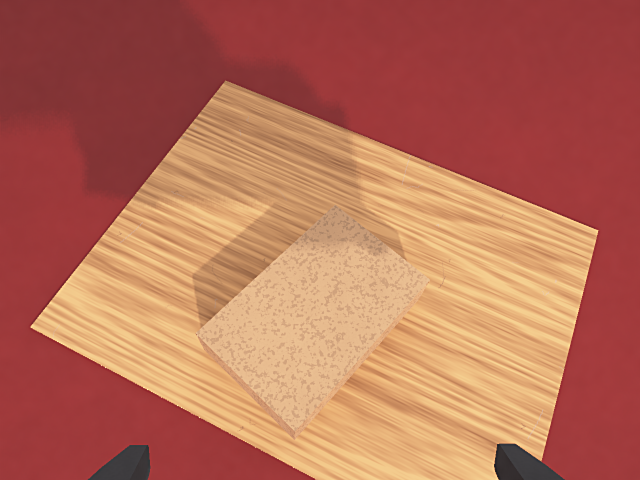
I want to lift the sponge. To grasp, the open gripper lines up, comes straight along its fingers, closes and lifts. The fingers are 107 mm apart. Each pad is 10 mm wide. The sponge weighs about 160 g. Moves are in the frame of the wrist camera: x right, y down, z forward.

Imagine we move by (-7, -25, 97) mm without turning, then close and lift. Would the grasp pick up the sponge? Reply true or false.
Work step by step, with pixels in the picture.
Open fingertips: (200, 323) and (416, 325)
Their height above the table: 28 mm
Way in: a finger hits the sponge at (195, 333).
Answer: false

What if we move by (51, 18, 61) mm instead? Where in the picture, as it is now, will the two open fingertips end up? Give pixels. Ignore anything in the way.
(317, 439) and (565, 439)

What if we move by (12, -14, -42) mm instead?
(138, 472) and (607, 469)

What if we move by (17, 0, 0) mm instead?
(203, 456) and (548, 455)

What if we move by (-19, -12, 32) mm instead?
(127, 388) and (417, 388)

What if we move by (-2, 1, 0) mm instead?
(142, 459) and (488, 457)

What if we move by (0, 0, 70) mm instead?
(201, 390) and (442, 390)
